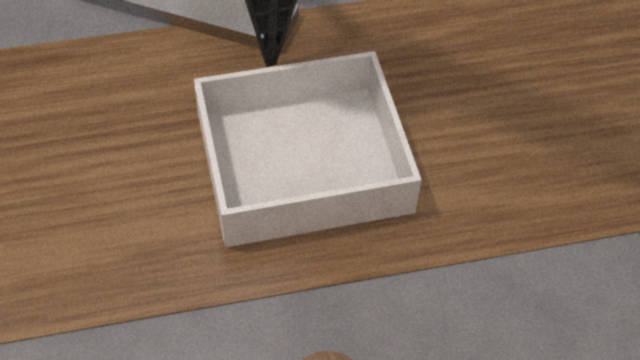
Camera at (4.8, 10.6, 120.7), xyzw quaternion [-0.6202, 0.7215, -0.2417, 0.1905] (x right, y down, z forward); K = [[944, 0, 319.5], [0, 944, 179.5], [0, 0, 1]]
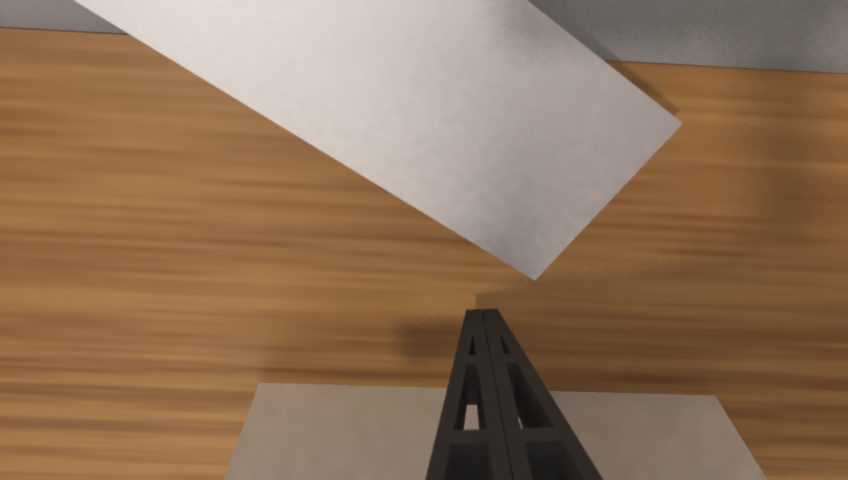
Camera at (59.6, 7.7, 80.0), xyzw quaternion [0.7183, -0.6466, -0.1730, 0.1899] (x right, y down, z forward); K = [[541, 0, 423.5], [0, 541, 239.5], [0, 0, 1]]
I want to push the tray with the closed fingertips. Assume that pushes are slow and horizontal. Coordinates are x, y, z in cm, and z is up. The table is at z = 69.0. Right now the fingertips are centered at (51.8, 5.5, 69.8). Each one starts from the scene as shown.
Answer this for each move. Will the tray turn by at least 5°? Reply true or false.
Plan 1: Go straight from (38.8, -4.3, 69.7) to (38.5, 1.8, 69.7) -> true
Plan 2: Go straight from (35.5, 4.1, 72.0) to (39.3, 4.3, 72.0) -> false
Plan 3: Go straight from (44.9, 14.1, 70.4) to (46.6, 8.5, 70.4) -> true
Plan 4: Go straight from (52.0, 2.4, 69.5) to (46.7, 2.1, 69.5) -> true
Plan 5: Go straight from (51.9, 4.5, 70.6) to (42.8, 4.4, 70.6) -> false
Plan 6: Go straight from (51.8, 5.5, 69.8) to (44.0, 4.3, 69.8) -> false
